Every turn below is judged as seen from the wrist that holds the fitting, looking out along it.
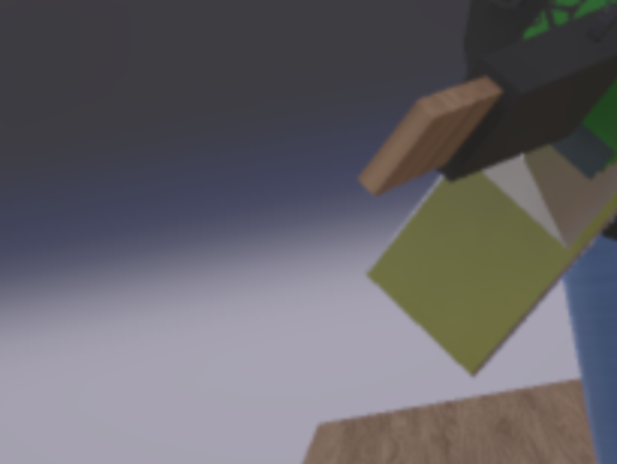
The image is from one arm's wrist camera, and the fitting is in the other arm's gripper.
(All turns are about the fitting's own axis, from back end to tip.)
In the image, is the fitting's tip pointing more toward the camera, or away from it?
Toward

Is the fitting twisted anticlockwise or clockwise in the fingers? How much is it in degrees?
0°
